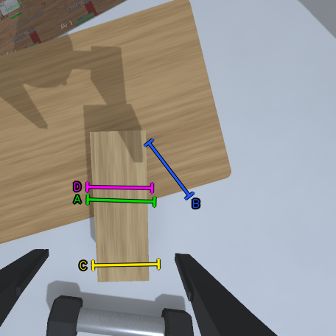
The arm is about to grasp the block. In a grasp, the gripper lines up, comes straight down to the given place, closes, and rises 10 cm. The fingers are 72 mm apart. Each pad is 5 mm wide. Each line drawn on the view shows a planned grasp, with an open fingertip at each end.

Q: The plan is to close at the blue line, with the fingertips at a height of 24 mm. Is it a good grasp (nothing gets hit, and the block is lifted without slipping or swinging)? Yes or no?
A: No
